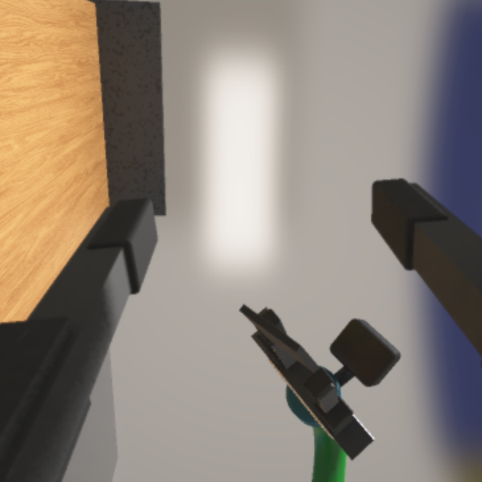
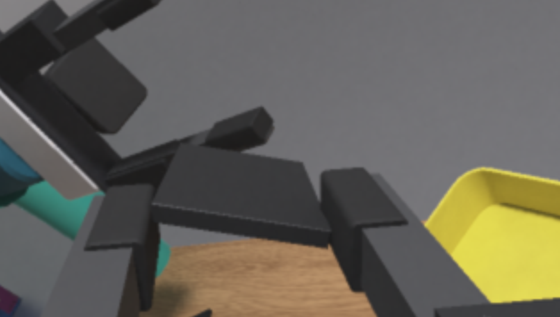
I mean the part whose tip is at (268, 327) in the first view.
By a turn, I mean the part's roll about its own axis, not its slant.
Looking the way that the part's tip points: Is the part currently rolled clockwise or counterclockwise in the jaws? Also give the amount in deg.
clockwise, 13°
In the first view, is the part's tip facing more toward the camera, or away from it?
toward
